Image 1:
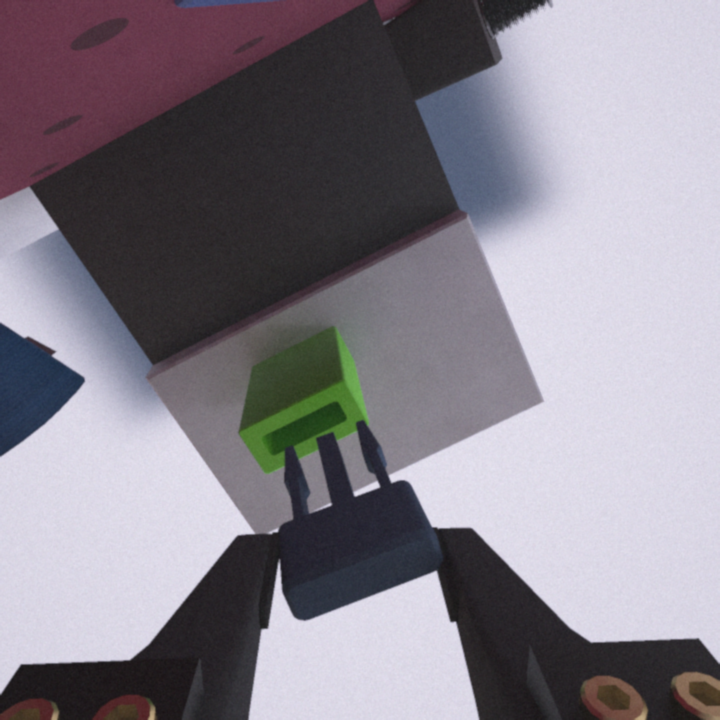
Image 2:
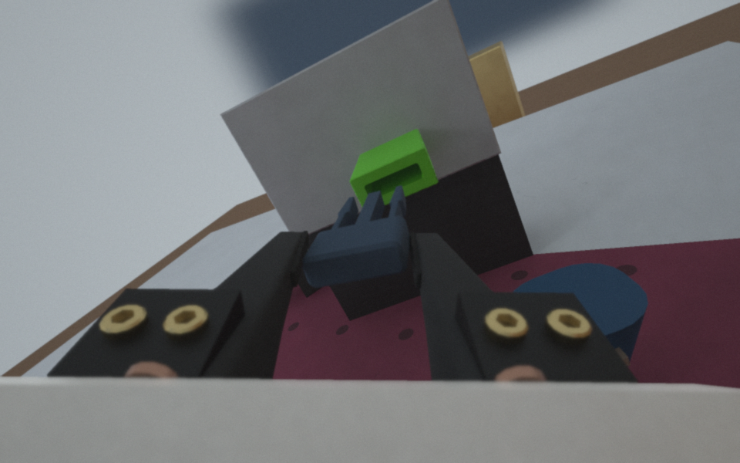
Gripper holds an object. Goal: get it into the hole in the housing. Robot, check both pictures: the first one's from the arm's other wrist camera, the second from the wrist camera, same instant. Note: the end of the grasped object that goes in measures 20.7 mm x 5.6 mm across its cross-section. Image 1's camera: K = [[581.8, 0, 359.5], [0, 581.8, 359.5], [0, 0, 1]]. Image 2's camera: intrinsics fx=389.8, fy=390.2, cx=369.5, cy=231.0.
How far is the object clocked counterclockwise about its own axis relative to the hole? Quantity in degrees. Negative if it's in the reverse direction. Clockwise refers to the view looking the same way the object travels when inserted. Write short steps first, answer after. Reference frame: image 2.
Across its tip, its midline runs from (350, 205) to (404, 193)
Matched to the hole, that would run from (352, 209) to (402, 189)
So it's rolled about 9° clockwise
So: -9

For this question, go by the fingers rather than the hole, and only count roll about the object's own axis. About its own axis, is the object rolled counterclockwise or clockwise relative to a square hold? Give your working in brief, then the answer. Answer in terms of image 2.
Across its tip, its midline runs from (350, 205) to (404, 193)
Square in the fingers, that would run from (349, 197) to (404, 201)
So it's rolled about 17° counterclockwise
So: counterclockwise

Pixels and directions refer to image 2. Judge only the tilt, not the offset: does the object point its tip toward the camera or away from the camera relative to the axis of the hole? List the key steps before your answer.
If it were straight, the object would be seen about 19° from end-on
It's seen about 22° from end-on
Its rear end leans 22 - 19 = 3° away from the camera, so its tip points toward the camera
So: toward

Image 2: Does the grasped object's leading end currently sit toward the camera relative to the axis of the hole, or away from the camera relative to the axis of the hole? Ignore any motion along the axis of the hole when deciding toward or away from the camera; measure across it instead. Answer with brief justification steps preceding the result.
Image 2: tip at (376, 199), hole at (393, 181)
Image 1: tip at (328, 444), hole at (304, 428)
Let g be the gap along the axis, d the offset away from image 2's camera, and s the offset to the right in image 2
s ≈ -5.2 mm
In image 2 it looks 5.9 mm out along the axis: 0.28 g + 0.96 d + 0.06 s = 5.9
In image 1 it looks 3.5 mm out along the axis: 0.46 g - 0.89 d - 0.02 s = 3.5
Solving: g = 12.7 mm, d = 2.8 mm
So: away

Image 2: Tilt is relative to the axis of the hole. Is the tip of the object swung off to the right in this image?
Yes.

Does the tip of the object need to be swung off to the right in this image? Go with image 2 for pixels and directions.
No.
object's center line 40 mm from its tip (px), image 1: (359, 558)
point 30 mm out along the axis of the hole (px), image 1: (305, 500)
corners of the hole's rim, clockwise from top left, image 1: (259, 437), (337, 399), (348, 419), (272, 456)
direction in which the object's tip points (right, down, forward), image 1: [-0.18, -0.32, 0.93]
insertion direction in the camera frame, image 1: [-0.10, -0.36, 0.93]
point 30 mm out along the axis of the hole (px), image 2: (392, 210)
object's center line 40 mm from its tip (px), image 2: (355, 257)
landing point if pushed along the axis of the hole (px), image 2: (378, 188)
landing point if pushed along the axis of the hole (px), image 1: (325, 418)

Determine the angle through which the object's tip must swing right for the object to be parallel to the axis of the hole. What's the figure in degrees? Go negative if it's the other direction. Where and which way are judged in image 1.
5

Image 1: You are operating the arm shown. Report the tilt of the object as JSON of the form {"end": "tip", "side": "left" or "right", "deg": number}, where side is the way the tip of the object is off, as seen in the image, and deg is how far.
{"end": "tip", "side": "left", "deg": 5}
